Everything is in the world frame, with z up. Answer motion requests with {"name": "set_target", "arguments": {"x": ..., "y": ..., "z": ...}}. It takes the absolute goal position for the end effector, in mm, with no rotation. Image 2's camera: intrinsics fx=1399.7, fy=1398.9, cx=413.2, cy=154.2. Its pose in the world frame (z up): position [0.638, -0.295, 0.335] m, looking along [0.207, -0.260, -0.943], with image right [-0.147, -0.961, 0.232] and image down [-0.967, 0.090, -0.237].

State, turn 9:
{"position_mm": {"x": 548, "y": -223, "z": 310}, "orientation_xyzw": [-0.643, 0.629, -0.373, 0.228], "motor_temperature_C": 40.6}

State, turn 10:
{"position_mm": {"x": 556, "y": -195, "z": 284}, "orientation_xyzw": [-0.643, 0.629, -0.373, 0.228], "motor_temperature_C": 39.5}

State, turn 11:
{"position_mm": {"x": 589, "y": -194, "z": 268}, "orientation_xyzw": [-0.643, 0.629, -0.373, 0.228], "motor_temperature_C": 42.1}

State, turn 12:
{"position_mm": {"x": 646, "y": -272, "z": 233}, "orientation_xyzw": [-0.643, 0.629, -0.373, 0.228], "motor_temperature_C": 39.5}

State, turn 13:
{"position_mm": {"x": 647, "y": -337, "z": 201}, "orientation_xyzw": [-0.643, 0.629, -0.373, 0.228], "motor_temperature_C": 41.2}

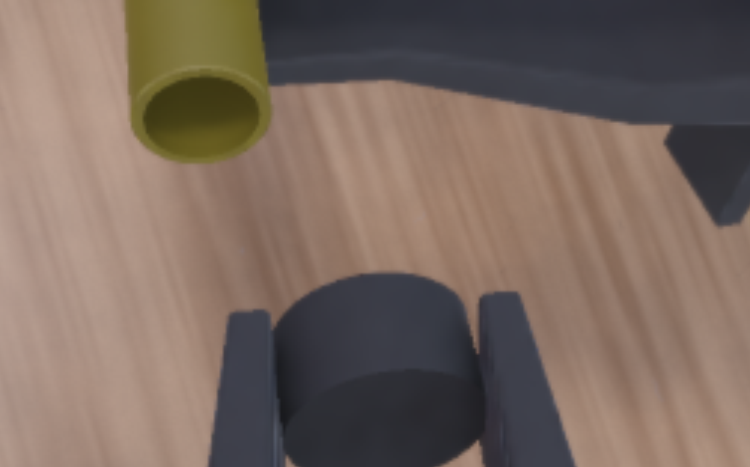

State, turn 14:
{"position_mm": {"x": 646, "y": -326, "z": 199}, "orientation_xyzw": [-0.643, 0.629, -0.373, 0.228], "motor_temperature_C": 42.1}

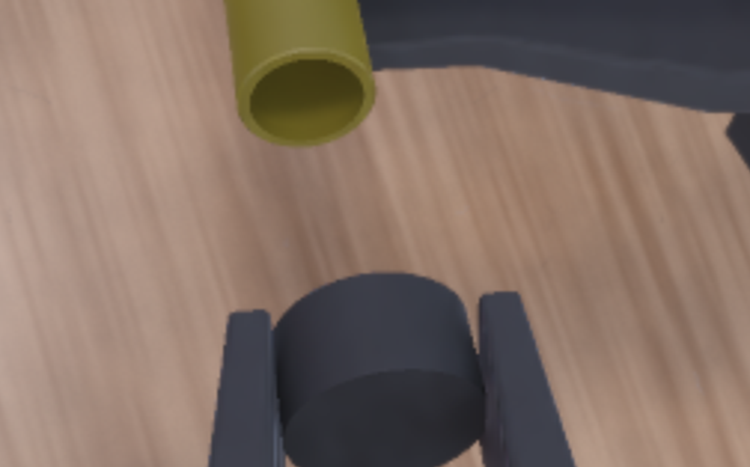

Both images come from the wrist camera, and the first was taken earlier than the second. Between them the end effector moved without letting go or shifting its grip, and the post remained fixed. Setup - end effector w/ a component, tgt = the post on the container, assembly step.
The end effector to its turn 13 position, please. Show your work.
Now at {"x": 646, "y": -326, "z": 199}
Move by {"x": 1, "y": -11, "z": 2}
x: 646 + 1 = 647
y: -326 - 11 = -337
z: 199 + 2 = 201
Answer: {"name": "set_target", "arguments": {"x": 647, "y": -337, "z": 201}}
